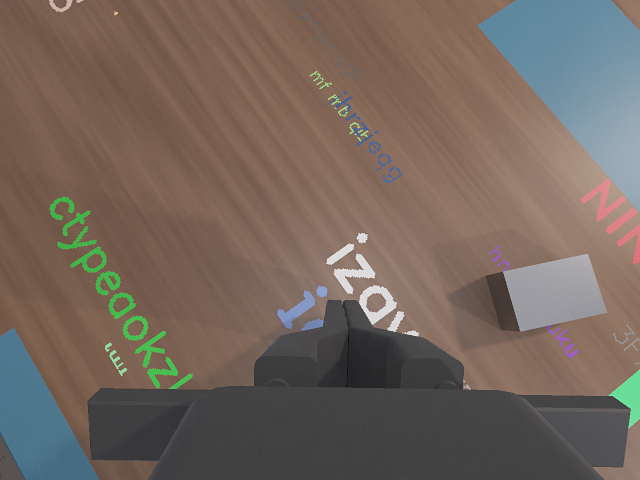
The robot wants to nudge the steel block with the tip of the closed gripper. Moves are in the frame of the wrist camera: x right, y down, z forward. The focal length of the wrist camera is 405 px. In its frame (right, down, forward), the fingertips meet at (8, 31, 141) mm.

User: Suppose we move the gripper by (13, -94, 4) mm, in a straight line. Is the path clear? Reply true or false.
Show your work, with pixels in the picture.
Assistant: Path of the gripper's tip: (341, 330) to (378, 65)
Height above the table: 8 mm to 21 mm
Nothing is in the way.
Answer: true

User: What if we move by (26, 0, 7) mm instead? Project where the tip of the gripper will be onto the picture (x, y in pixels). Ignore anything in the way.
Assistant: (412, 326)
